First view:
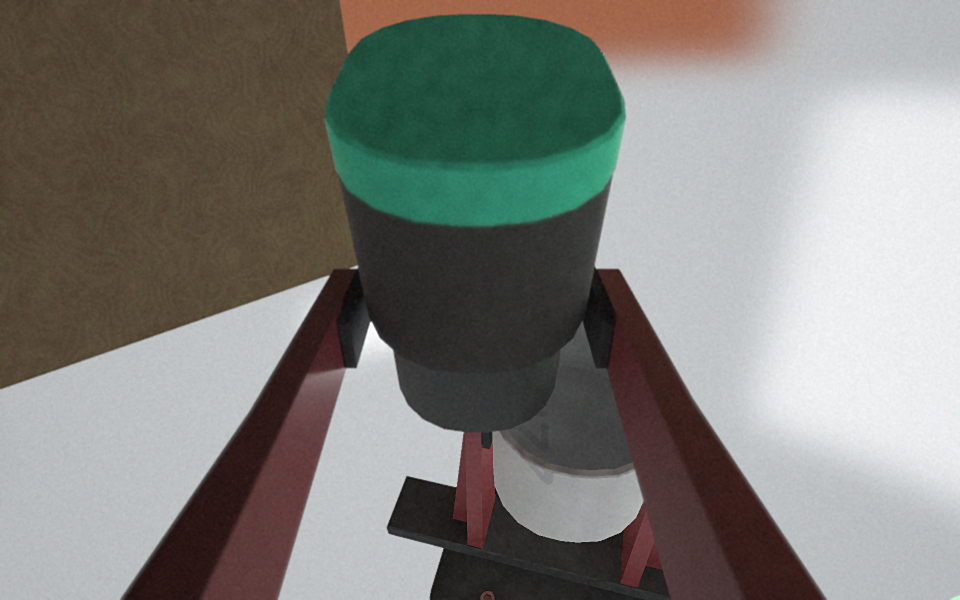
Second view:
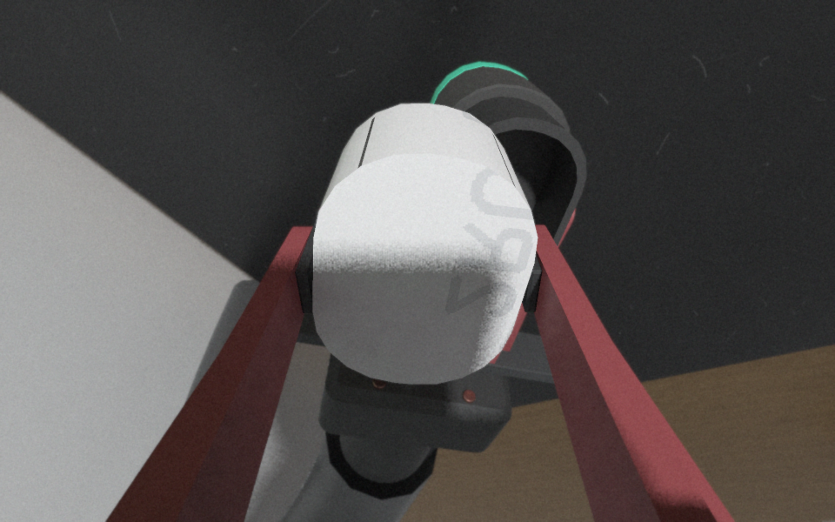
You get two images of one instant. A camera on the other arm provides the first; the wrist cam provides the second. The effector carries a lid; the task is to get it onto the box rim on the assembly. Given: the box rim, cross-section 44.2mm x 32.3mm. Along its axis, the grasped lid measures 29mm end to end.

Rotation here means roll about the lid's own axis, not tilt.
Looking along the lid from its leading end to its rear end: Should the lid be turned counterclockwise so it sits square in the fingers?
No
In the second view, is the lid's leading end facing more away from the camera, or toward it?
Away
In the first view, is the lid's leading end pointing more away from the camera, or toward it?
Toward
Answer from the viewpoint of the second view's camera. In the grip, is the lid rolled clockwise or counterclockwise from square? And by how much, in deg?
8° clockwise
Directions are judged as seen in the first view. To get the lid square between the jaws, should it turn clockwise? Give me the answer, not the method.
Yes
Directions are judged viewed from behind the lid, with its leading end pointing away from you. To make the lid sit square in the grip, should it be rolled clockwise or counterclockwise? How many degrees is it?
8° counterclockwise
